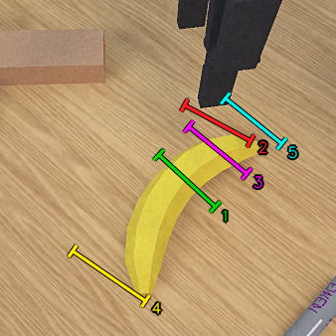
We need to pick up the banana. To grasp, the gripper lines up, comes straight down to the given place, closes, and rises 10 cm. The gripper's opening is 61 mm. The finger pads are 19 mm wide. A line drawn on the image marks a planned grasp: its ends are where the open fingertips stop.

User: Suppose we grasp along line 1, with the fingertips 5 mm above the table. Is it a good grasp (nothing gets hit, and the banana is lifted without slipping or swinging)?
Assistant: Yes.
